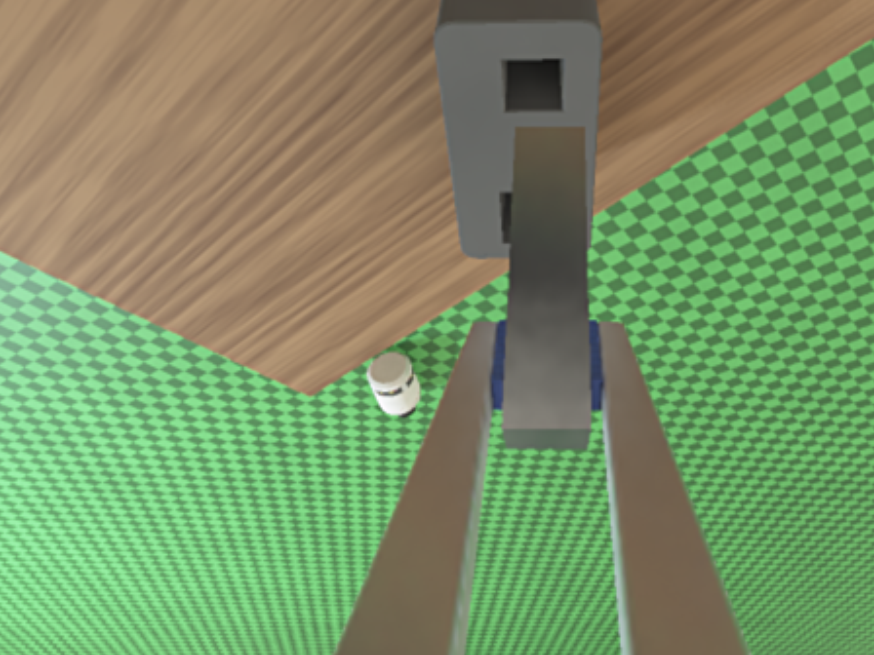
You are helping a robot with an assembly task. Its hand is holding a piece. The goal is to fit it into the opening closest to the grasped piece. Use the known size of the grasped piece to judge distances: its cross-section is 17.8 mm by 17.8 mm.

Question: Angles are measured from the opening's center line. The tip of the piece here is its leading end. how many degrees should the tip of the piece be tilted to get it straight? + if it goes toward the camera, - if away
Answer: -16°
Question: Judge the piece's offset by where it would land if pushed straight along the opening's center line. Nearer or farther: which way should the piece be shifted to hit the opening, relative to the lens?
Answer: Farther
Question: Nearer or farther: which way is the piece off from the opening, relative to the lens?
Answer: Nearer
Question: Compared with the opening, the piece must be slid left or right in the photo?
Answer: Left
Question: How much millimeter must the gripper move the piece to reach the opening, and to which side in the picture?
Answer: 4.1 mm to the left
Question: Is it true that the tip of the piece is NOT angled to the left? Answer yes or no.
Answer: yes
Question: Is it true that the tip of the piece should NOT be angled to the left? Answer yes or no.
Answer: no
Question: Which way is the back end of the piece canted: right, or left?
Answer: It's canted left.
